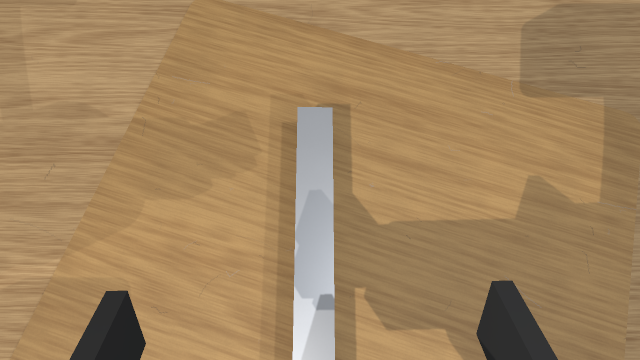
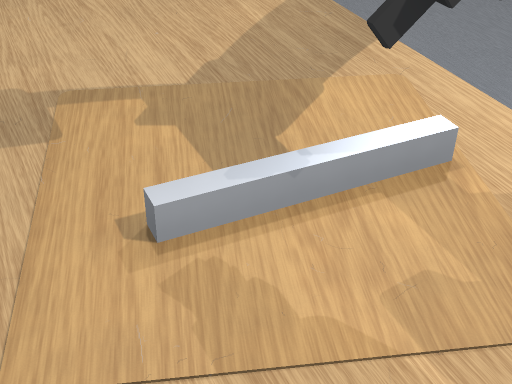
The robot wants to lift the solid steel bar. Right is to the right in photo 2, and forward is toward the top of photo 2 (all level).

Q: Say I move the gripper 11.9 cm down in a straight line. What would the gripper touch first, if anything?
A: The table
